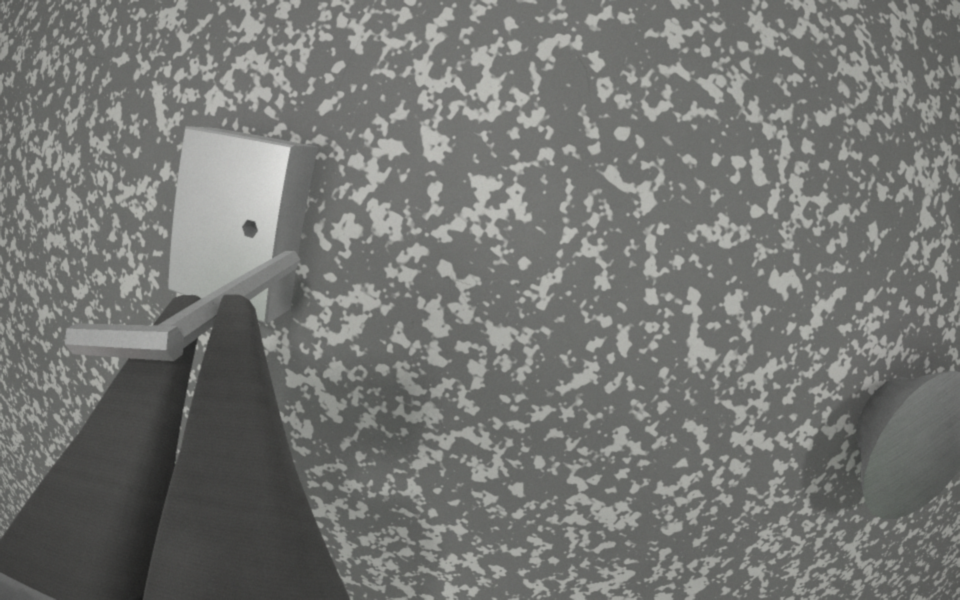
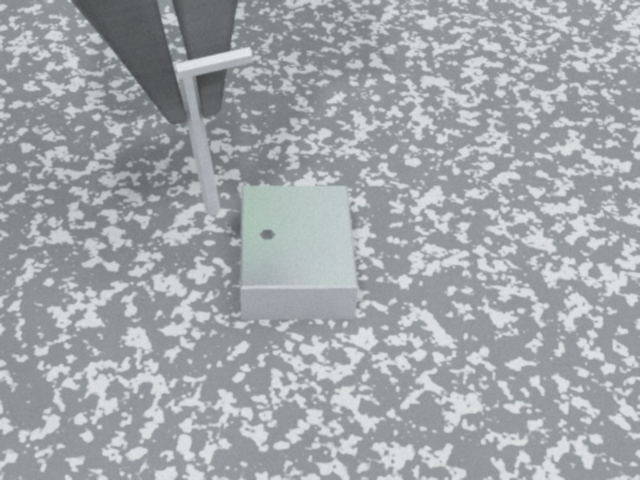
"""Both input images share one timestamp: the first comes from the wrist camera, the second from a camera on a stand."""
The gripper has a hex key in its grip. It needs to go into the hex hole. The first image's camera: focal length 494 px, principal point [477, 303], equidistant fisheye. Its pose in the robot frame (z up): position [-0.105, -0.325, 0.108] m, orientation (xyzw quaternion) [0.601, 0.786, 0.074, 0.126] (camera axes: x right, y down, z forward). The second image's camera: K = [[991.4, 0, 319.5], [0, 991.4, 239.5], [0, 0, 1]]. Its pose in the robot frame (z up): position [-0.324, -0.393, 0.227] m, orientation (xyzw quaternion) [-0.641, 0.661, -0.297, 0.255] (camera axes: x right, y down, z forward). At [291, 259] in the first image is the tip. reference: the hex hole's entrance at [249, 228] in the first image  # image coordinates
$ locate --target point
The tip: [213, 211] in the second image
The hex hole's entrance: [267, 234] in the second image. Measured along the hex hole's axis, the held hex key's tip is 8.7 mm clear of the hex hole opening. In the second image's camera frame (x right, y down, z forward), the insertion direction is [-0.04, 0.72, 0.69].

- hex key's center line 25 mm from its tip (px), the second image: [202, 155]
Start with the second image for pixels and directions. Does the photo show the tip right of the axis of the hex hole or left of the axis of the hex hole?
left
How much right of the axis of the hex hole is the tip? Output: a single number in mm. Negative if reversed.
-18.9
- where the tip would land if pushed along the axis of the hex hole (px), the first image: [305, 253]
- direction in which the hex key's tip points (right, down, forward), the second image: [0.07, 0.71, 0.70]
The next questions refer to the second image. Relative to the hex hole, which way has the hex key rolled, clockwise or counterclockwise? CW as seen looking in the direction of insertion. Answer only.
counterclockwise
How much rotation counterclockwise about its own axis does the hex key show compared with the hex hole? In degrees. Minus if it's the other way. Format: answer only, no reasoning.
14
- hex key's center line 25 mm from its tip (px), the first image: [250, 284]
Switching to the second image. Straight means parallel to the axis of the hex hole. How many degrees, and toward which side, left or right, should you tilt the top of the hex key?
6 degrees, right
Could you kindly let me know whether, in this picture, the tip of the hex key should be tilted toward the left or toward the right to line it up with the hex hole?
The tip should be tilted toward the left.
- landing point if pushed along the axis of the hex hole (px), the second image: [213, 229]
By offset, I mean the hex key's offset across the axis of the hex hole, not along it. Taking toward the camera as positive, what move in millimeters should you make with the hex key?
3.0 mm
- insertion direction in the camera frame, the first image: [0.11, -0.27, 0.96]
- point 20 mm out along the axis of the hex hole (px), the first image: [209, 239]
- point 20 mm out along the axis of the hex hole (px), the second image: [267, 191]
